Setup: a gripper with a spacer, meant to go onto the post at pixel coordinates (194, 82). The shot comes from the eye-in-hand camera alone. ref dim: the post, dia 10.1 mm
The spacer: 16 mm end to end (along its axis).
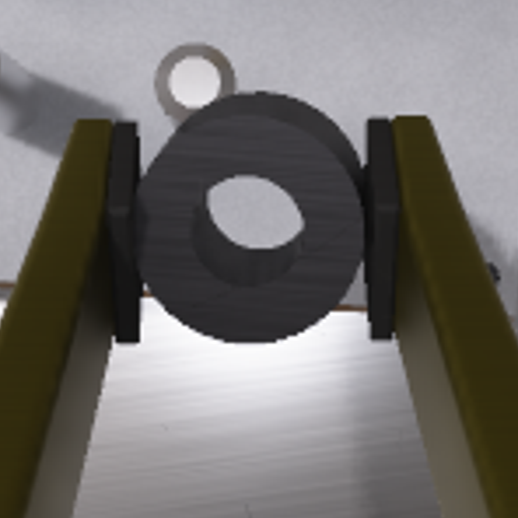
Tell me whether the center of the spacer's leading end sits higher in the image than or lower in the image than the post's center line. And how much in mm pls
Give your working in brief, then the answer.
Bottom at x=259, y=198, post at x=194, y=82
Gap along the axis ≈ 26.0 mm
Pushed straight on, it lands at x=259, y=205
Its miss has a component of 123.4 px toward the bottom of the picture
Scale that way ≈ 8.18 px/mm
Offset = 123.4 / 8.18 = 15.1 mm
Answer: Lower, 15.1 mm

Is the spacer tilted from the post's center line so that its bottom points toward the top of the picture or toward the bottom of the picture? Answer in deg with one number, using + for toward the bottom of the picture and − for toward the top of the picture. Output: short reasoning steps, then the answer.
Bottom at x=259, y=198
10 mm back along its center line: x=252, y=218
If it were straight, that would be at x=260, y=195
The difference has a component of 23.1 px toward the bottom of the picture
At about 9.77 px/mm, that's 23.1 / 9.77 = 2.4 mm
Its upper end leans asin(2.4 / 10) = 14° that way, so its bottom points toward the top of the picture
Answer: -14

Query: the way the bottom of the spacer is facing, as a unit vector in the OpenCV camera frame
[0.06, -0.23, 0.97]

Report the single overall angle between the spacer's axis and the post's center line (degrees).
14°
